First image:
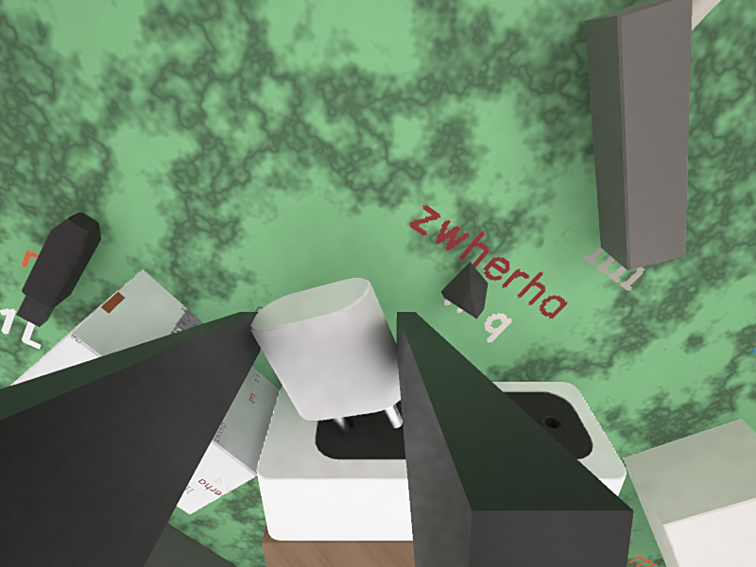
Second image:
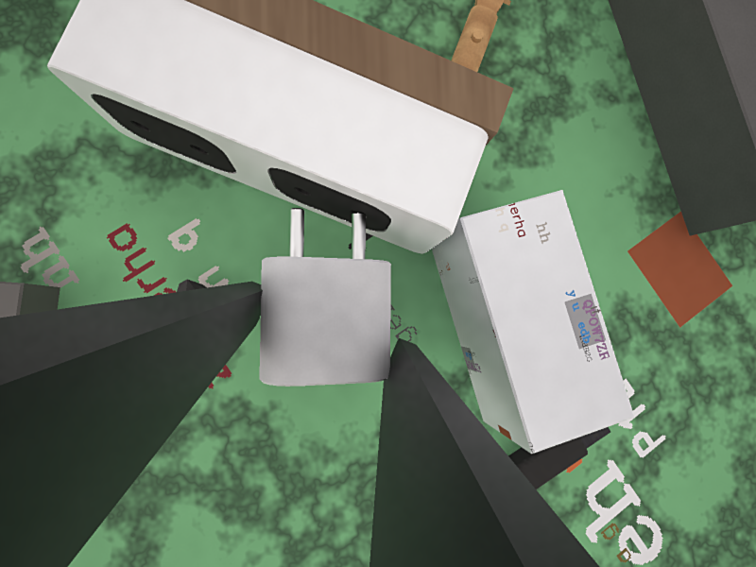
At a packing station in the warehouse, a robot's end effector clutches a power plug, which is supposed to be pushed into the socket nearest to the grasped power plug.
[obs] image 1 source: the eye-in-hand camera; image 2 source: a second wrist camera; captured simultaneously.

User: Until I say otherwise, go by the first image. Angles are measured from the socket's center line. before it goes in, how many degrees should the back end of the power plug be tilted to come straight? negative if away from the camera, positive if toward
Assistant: +3°

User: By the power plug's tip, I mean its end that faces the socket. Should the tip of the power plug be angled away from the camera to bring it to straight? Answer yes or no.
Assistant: yes

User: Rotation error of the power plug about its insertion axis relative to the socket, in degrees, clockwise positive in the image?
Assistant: +11

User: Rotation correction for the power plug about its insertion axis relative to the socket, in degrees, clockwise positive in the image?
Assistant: -11

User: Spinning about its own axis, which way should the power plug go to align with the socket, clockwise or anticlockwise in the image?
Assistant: It should go anticlockwise.

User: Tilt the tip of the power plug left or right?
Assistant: Left

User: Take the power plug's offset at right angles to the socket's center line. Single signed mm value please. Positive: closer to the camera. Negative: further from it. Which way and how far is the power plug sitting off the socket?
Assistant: 6.6

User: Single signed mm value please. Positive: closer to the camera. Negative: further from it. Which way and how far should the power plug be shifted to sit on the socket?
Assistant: -6.6

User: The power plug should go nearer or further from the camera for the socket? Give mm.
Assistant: Further, 6.6 mm.

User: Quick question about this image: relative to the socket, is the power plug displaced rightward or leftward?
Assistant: It's displaced leftward.

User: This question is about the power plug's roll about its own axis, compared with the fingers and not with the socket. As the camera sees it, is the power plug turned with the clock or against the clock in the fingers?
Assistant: with
